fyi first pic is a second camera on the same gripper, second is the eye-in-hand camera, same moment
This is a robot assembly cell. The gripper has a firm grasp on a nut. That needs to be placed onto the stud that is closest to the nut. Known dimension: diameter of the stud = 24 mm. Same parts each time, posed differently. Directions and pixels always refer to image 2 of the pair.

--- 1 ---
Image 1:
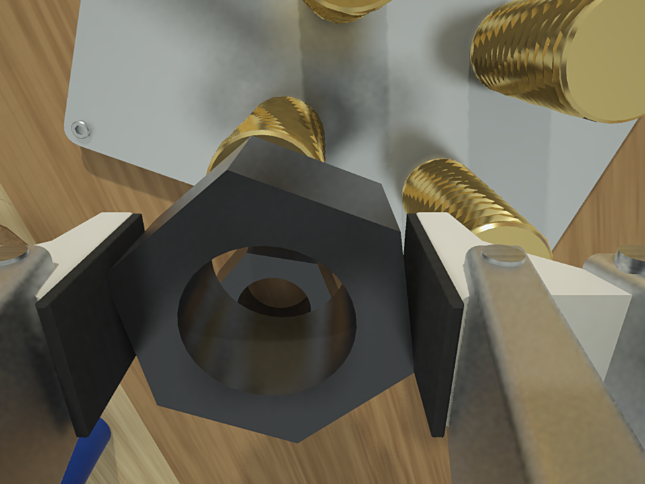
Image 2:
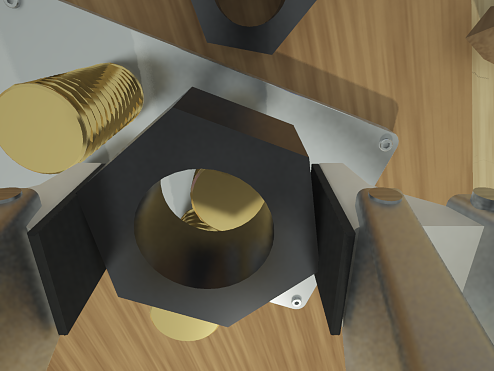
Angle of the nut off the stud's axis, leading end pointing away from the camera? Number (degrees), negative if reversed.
0

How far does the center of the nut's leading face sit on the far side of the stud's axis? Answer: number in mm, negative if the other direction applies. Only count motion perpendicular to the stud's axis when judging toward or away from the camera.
-8

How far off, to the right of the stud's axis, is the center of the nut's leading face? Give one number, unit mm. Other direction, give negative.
-5

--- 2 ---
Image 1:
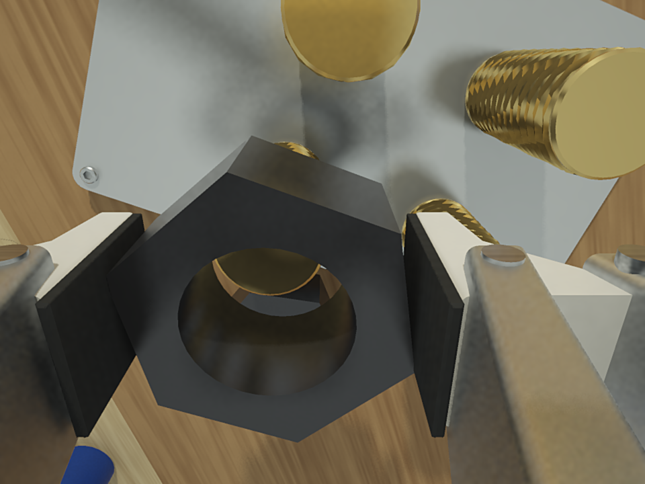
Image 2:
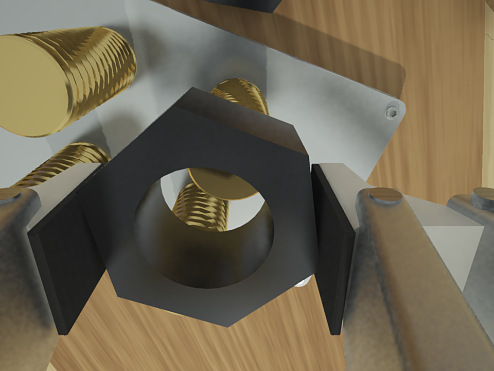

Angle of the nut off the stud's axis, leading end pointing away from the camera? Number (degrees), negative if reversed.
3

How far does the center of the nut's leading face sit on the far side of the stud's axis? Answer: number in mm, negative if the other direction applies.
2

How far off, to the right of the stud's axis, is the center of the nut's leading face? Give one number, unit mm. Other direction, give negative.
-3

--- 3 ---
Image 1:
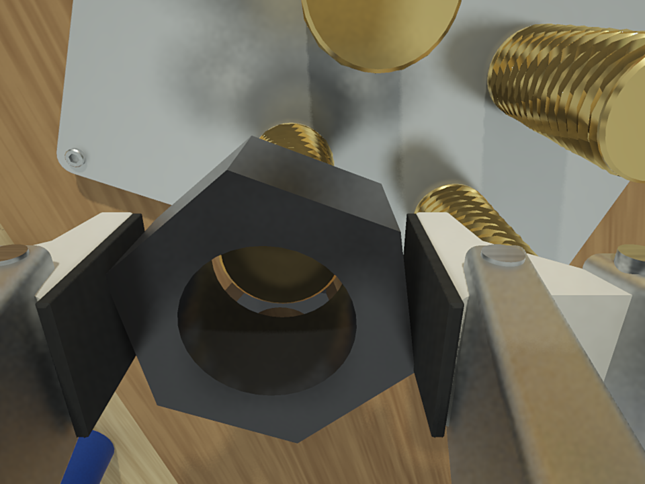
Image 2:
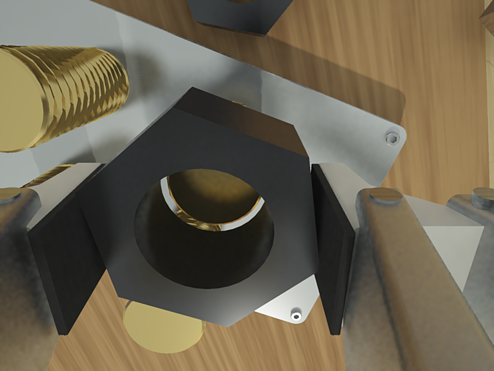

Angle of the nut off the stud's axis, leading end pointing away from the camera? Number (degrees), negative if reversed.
-3

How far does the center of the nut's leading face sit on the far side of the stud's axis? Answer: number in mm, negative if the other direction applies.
0

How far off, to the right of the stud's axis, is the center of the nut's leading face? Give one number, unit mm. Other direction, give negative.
0

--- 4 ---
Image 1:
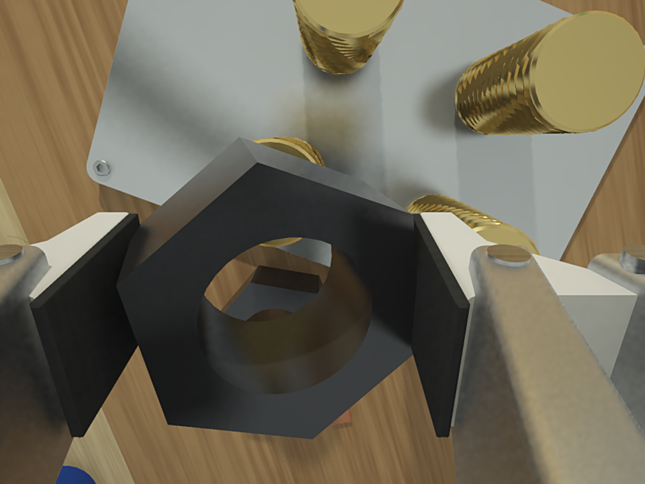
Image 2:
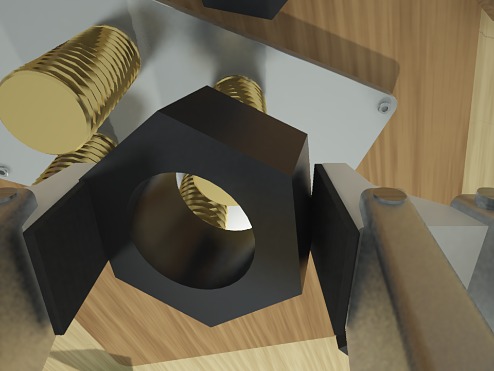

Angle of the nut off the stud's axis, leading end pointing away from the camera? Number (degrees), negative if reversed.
7

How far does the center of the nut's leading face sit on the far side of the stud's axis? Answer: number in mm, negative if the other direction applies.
-10

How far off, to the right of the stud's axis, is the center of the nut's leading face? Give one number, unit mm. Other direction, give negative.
-2
